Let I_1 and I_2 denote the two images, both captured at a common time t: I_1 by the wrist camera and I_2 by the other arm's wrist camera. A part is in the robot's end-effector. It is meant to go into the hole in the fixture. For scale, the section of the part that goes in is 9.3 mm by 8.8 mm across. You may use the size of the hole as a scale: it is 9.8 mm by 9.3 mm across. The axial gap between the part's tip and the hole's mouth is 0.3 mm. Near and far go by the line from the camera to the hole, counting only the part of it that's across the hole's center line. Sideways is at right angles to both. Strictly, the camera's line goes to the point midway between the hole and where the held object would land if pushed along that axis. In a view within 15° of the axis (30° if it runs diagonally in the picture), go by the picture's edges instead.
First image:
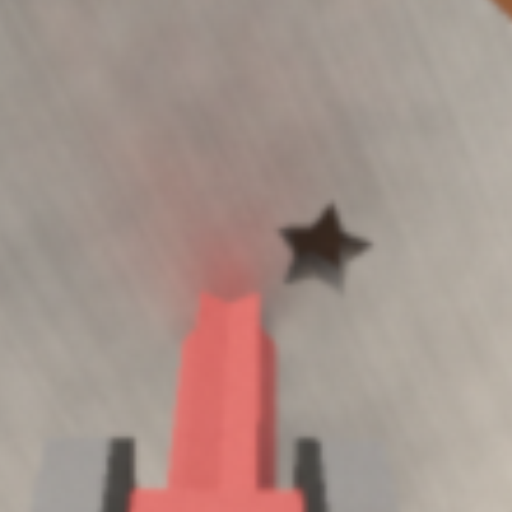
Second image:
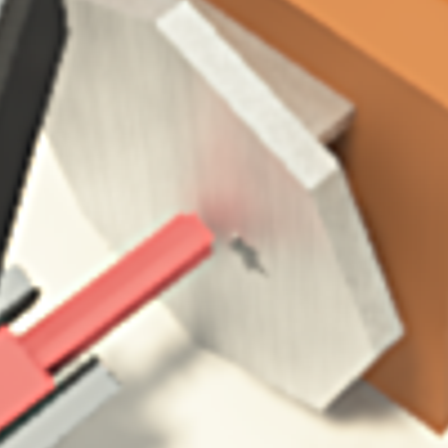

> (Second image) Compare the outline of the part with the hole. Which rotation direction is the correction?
Counterclockwise
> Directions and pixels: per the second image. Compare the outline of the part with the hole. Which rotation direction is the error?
Clockwise
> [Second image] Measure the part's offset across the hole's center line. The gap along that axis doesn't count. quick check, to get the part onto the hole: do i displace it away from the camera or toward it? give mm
toward the camera, 8.7 mm
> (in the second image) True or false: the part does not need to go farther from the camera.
True
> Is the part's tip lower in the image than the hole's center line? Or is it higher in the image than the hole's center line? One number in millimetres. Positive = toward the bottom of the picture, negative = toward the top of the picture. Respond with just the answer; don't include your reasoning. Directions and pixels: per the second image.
-8.4
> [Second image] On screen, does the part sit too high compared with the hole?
Yes
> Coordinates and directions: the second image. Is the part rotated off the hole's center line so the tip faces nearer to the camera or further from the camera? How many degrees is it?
1 degree nearer
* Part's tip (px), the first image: [229, 328]
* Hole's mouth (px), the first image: [322, 250]
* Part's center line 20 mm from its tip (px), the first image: [224, 431]
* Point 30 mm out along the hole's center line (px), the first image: [344, 396]
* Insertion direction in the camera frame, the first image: [-0.01, -0.51, 0.86]
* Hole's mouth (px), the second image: [246, 255]
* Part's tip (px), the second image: [199, 230]
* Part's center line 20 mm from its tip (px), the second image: [111, 298]
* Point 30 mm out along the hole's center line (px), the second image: [115, 364]
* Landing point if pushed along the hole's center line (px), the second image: [200, 229]
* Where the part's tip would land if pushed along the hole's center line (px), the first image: [229, 327]
